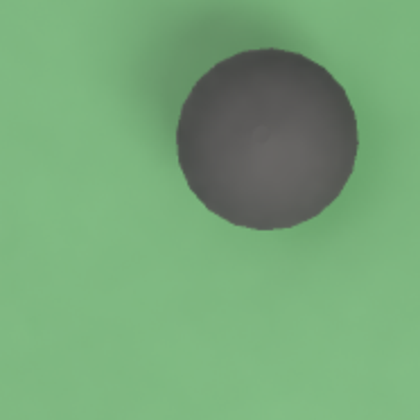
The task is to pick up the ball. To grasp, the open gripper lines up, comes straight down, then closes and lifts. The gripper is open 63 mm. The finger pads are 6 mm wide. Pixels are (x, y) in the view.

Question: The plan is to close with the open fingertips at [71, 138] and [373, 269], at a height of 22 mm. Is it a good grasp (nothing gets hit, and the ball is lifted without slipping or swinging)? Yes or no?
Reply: No
